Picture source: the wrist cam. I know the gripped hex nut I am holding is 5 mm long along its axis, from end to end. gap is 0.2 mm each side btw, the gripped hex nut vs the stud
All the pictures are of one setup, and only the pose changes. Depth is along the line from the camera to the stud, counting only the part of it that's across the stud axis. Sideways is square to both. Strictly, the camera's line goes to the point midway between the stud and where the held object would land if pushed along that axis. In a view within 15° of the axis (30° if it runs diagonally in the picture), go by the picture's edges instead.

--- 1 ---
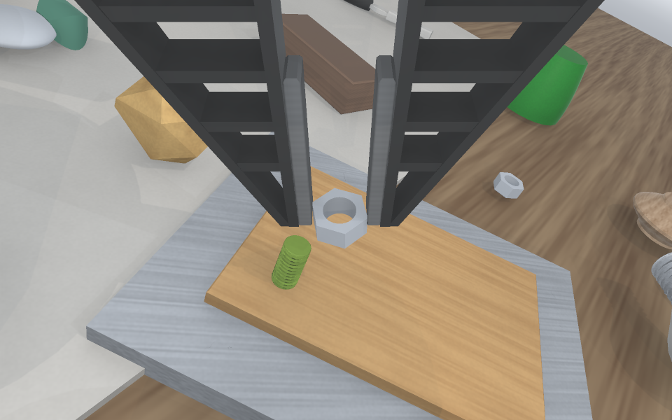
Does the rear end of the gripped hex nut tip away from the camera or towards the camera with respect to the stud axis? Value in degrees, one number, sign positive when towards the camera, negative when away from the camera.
15
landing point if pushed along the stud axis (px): (327, 252)
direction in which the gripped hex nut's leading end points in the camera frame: [0.00, 0.62, 0.79]
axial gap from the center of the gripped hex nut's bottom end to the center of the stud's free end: 8 mm

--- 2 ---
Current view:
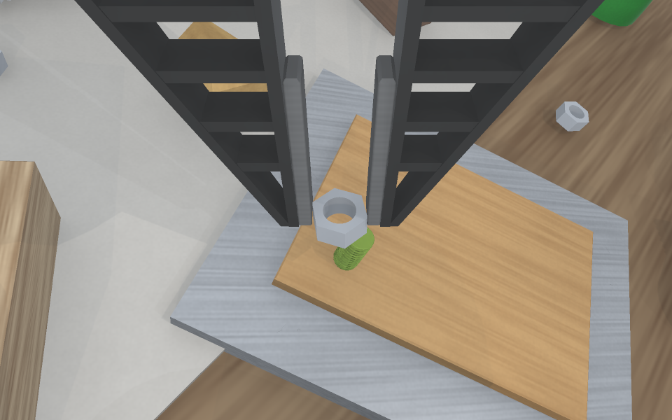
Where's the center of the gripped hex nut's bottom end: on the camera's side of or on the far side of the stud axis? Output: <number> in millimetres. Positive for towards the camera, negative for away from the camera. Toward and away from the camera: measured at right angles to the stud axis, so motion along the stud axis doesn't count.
3
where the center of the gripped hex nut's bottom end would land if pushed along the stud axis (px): (334, 233)
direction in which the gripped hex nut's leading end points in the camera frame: [0.00, 0.62, 0.79]
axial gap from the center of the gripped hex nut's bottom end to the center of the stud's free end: 3 mm
